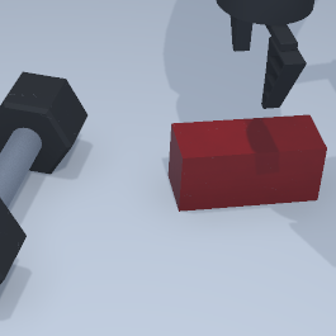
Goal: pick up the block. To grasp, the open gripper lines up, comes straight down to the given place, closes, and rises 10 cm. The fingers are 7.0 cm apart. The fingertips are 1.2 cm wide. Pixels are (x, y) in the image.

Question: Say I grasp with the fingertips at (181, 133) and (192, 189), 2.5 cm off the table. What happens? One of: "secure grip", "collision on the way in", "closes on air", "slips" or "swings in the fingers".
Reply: secure grip
